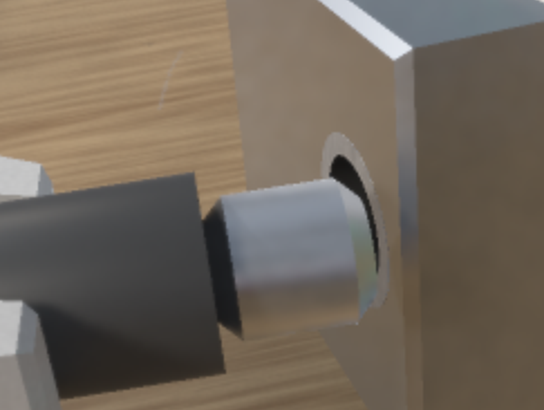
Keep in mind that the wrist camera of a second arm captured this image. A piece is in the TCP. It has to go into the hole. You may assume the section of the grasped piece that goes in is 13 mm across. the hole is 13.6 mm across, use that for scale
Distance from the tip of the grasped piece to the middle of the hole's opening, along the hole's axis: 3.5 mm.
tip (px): [365, 247]
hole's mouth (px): [353, 220]
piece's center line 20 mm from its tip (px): [143, 282]
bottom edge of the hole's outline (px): [369, 285]
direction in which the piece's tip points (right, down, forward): [0.99, -0.16, 0.02]
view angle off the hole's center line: 73°
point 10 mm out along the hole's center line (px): [259, 242]
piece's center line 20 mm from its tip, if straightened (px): [147, 299]
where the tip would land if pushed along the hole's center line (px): [402, 238]
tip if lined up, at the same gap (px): [321, 228]
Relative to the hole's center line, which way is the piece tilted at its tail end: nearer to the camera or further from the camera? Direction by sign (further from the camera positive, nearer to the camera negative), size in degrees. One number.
+9
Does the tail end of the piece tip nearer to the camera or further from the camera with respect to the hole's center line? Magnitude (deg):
9° further
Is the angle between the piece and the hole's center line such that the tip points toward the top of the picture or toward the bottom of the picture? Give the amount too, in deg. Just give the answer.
4° down
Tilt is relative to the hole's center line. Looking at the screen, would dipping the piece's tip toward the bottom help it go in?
No
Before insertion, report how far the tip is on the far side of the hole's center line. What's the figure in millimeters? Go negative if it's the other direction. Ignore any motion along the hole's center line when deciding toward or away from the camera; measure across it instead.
-12.9
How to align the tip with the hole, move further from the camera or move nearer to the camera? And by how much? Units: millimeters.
12.9 mm further
